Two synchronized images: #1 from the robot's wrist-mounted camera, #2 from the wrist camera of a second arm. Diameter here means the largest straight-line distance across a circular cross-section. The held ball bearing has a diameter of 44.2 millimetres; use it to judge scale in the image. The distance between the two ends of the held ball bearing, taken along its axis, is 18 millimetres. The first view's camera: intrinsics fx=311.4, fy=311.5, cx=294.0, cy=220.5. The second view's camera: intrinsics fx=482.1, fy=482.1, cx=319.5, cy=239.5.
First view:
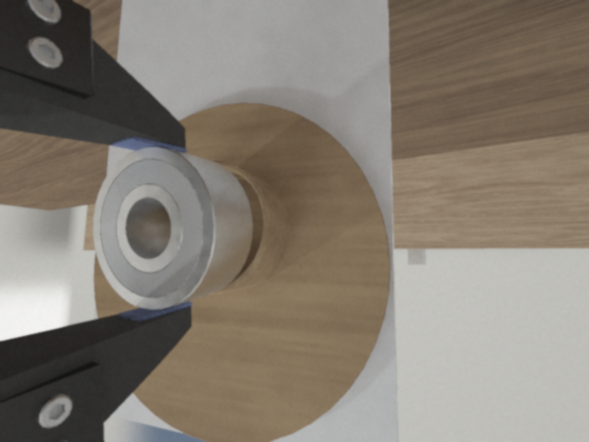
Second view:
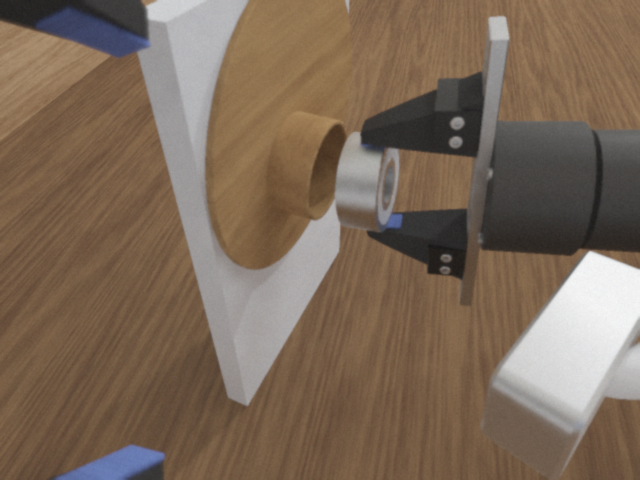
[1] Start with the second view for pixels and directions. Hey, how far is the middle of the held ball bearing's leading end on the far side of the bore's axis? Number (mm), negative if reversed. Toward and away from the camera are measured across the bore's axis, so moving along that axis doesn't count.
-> -4.0
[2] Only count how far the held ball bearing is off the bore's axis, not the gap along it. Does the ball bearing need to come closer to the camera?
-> No.
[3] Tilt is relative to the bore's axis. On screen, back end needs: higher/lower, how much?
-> Lower, 8°
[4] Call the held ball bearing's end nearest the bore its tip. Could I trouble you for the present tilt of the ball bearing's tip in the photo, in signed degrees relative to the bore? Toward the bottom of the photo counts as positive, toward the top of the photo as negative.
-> +8°
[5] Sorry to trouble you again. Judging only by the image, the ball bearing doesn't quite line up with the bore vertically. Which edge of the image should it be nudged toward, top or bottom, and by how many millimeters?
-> Top, 1.0 mm
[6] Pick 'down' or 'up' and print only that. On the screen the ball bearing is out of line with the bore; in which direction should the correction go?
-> up
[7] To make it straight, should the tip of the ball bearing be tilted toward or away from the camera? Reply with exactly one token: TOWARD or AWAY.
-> TOWARD
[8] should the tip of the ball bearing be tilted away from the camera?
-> no
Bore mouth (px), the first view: [207, 226]
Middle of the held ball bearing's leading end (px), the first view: [193, 226]
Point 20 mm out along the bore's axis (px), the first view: [168, 219]
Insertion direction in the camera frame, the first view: [0.33, 0.12, 0.94]
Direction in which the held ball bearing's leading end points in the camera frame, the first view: [0.39, 0.00, 0.92]
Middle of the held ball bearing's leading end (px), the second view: [351, 179]
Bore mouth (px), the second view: [328, 171]
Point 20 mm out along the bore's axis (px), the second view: [367, 182]
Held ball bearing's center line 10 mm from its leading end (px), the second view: [371, 182]
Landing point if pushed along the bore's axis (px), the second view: [325, 173]
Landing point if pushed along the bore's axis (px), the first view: [216, 230]
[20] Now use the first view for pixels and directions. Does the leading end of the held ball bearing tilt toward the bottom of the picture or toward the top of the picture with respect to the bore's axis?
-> Up
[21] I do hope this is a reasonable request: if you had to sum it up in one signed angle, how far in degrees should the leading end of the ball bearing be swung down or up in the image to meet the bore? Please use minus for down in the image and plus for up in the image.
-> -7°
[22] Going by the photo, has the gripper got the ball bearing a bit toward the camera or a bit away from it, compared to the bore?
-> A bit toward the camera, 4.0 mm.
